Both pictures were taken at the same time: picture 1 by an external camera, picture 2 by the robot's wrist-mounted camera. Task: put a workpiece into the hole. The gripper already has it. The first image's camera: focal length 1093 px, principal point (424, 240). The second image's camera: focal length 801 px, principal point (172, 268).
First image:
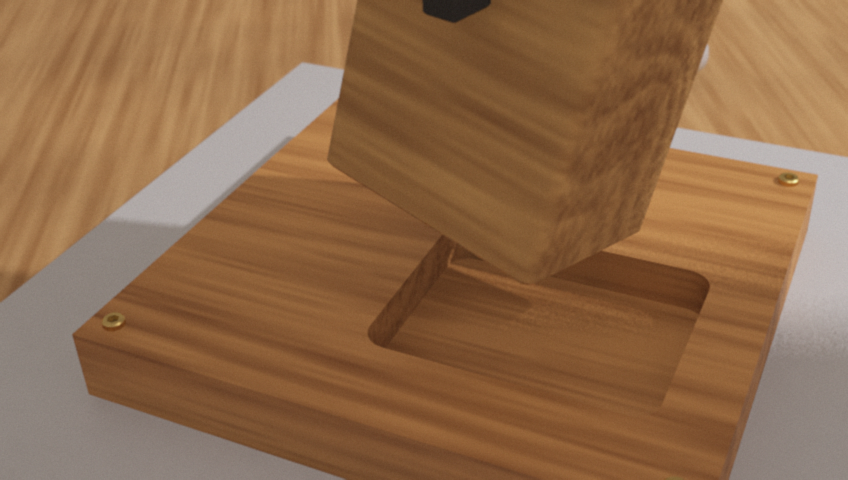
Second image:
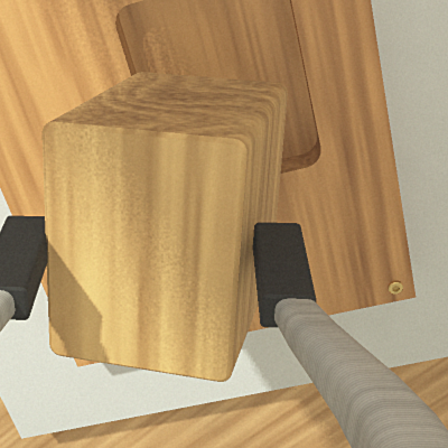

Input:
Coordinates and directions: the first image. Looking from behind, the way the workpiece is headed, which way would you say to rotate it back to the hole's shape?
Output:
Counterclockwise.
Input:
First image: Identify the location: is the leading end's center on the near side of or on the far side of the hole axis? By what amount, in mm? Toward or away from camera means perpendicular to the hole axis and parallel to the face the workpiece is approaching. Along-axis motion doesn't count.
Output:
far side, 14 mm
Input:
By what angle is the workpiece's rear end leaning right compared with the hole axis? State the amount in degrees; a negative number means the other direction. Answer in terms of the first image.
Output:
14
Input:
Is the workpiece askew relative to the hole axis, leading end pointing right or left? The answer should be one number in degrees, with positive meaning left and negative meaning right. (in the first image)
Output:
14
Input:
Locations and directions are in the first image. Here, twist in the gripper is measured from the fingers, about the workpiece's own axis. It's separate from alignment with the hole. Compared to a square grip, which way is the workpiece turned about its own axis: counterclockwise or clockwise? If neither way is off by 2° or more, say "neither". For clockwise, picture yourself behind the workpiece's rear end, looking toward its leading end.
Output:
neither
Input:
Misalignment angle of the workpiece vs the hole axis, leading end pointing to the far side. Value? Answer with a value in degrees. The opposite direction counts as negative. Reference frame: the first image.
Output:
-5
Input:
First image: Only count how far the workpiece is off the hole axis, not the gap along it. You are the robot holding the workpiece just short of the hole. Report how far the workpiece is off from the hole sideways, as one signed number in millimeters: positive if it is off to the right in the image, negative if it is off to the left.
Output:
-11 mm
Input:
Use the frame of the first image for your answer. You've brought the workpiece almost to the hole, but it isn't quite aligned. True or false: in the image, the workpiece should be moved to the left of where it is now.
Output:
False
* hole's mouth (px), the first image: (541, 307)
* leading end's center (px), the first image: (483, 197)
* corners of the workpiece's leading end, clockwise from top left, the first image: (327, 163), (450, 127), (637, 231), (526, 286)
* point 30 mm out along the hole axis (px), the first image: (546, 168)
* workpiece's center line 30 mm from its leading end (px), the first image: (523, 50)
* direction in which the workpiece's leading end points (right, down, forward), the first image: [-0.21, 0.85, 0.49]
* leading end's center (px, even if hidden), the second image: (204, 174)
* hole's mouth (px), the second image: (222, 90)
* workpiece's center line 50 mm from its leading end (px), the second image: (150, 243)
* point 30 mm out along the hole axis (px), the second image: (224, 133)
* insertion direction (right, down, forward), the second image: [0.04, -0.52, 0.85]
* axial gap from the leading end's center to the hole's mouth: 16 mm
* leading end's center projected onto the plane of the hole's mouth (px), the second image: (204, 150)
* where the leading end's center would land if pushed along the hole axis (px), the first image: (484, 264)
